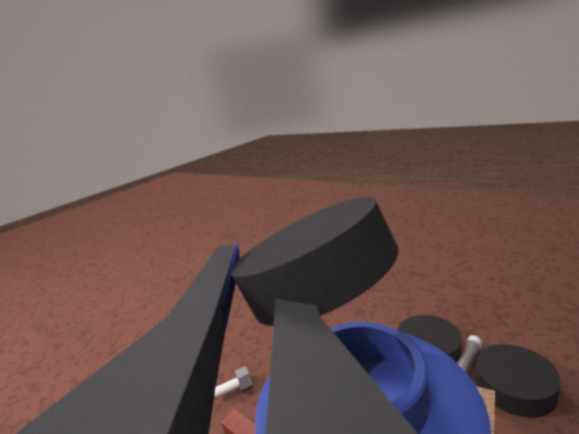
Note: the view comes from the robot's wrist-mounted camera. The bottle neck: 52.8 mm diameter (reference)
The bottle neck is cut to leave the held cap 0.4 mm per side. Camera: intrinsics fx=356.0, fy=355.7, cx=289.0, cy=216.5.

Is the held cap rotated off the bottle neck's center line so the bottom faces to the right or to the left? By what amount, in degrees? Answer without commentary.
right, 18 degrees
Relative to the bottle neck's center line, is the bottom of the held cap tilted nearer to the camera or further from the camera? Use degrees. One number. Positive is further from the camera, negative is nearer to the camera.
-11
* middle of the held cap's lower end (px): (324, 277)
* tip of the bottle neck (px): (358, 362)
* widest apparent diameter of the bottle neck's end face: 127 px
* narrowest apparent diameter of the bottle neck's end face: 96 px
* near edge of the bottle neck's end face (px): (368, 417)
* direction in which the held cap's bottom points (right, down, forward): [0.46, 0.88, 0.14]
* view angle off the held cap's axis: 71 degrees
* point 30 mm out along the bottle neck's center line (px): (351, 301)
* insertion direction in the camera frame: [0.17, 0.92, 0.36]
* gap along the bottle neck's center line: 0.0419 m
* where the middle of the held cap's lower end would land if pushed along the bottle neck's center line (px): (338, 365)
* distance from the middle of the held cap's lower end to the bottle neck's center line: 0.0086 m
